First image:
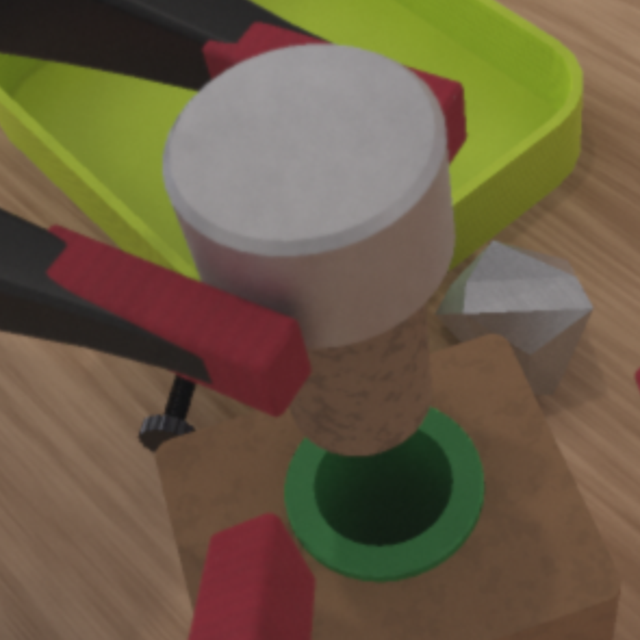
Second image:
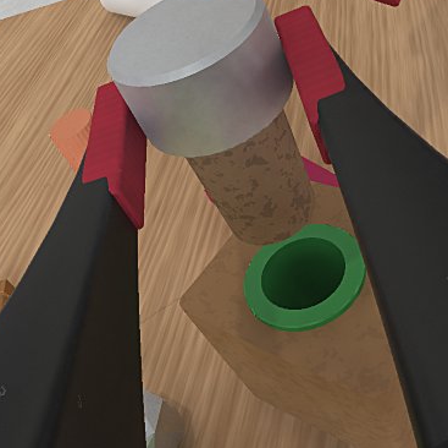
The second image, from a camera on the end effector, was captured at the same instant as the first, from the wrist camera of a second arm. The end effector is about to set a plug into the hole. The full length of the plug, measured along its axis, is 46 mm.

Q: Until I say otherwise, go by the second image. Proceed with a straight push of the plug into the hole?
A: Yes. It's lined up and straight, so push it straight in.
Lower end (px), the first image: (360, 393)
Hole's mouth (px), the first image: (383, 482)
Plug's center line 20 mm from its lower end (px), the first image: (339, 299)
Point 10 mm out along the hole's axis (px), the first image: (375, 448)
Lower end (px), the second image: (271, 209)
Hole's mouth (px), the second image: (302, 272)
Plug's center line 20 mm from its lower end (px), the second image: (238, 140)
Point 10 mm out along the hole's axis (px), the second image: (290, 248)
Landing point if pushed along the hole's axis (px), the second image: (303, 272)
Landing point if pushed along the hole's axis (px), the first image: (381, 482)
